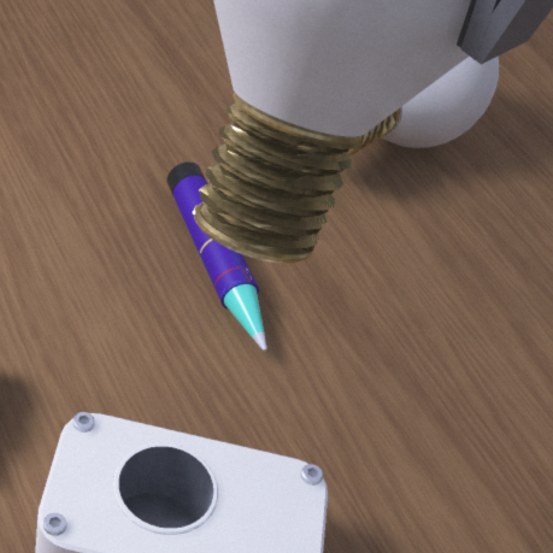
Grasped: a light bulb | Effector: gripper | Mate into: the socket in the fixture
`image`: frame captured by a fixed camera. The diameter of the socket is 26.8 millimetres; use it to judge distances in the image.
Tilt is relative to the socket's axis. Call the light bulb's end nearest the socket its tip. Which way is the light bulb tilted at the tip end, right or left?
Left
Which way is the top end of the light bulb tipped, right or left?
It's tipped right.
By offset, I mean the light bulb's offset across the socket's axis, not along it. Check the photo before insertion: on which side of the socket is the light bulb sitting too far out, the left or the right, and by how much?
The right, 3 mm
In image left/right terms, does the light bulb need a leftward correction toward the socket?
Yes
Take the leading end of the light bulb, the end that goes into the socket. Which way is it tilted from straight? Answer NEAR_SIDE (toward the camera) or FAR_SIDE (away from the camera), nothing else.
NEAR_SIDE
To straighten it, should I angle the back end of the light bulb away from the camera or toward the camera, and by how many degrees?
Toward the camera, 21 degrees
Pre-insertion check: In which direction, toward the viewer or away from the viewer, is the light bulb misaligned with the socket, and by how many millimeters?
Away from the viewer, 4 mm
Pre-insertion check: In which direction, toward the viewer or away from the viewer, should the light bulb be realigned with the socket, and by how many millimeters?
Toward the viewer, 4 mm
